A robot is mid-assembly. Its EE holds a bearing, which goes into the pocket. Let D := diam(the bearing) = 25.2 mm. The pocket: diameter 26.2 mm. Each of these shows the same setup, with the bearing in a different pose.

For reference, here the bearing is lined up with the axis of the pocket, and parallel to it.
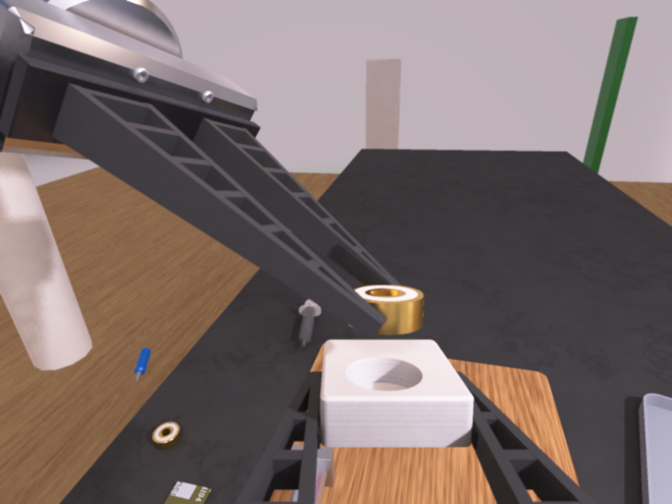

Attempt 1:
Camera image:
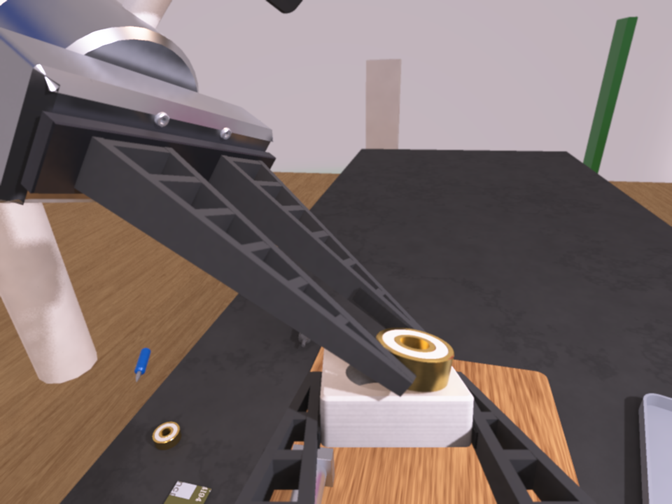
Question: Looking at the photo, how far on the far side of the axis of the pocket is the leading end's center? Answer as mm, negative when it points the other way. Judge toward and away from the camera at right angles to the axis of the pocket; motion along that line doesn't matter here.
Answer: -3
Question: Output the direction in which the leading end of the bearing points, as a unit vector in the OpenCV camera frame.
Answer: [-0.14, 0.97, 0.19]

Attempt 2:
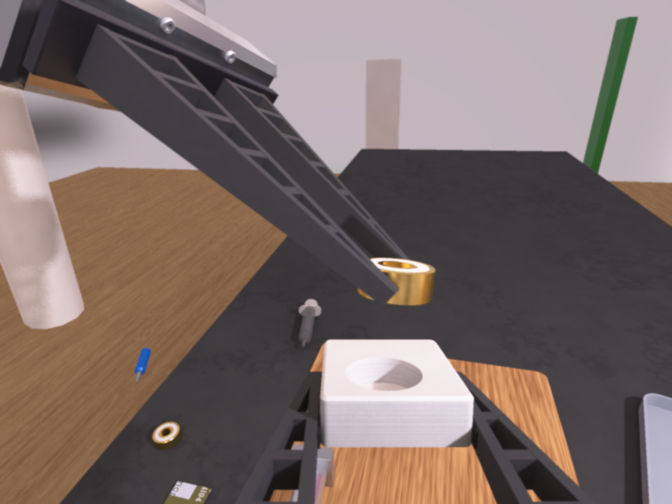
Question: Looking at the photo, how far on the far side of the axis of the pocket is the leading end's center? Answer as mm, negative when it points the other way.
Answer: 3
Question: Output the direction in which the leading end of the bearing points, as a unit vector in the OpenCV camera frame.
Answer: [-0.08, 0.98, 0.17]
